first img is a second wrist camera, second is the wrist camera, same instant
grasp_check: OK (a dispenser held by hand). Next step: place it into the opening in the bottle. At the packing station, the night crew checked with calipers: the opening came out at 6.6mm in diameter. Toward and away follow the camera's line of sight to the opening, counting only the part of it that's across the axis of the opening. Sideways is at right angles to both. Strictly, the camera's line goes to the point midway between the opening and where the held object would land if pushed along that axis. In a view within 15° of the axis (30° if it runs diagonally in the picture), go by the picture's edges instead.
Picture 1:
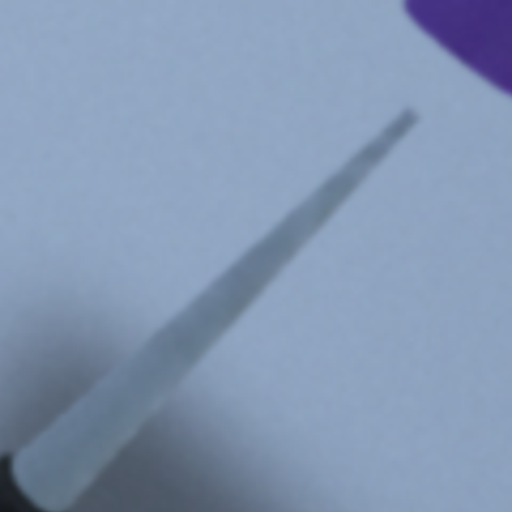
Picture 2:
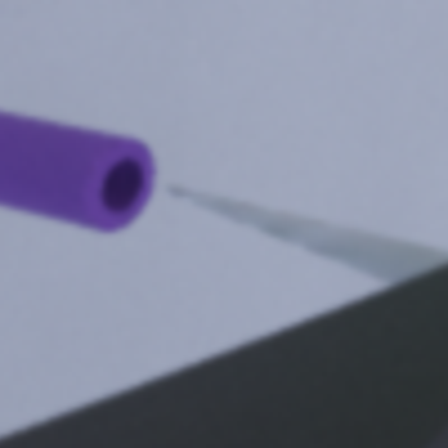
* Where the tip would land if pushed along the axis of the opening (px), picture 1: [466, 53]
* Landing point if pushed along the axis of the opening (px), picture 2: [132, 180]
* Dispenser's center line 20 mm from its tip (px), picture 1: [233, 292]
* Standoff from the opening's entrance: 6 mm
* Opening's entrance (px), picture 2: [122, 185]
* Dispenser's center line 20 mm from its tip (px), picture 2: [297, 230]
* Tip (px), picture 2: [168, 188]
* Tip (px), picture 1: [414, 113]

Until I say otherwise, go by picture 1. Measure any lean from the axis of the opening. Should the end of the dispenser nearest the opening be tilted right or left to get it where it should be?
left

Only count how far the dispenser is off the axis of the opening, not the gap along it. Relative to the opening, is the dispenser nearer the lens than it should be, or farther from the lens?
Farther
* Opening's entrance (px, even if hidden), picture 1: [462, 52]
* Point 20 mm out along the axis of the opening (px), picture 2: [249, 214]

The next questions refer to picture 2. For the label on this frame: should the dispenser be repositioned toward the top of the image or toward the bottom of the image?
Bottom

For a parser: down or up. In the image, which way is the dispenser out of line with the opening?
up

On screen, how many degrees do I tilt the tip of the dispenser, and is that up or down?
4°, down

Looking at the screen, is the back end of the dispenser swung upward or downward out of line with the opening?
downward
